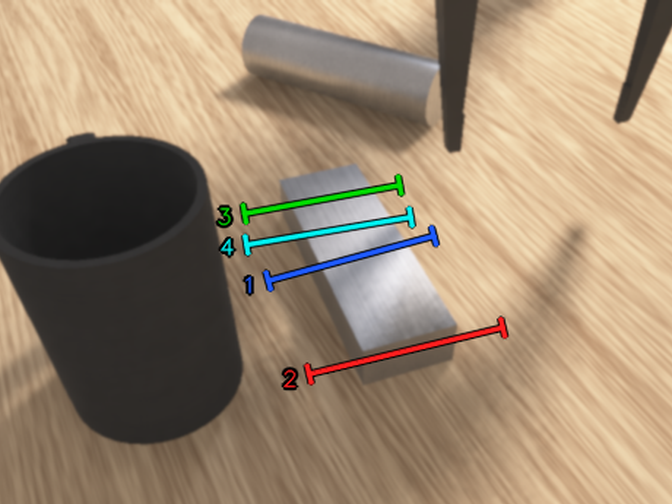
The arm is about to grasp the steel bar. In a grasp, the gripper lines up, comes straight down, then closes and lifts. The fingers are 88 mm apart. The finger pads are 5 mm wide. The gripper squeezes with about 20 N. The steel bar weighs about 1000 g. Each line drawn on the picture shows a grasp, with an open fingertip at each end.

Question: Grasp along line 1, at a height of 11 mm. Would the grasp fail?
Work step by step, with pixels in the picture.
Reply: Open fingertips: (268, 280) and (433, 236)
Way in: clear.
The fingers overlap it by 11 mm from their tips.
Width at the pads: 43 mm
Once gripped, the pads press on it head-on.
Weight: about 1000 g
Center of mass: (359, 263), 5 mm horizontally from the middle of where it's gripped
The pads can hold that.
Answer: No
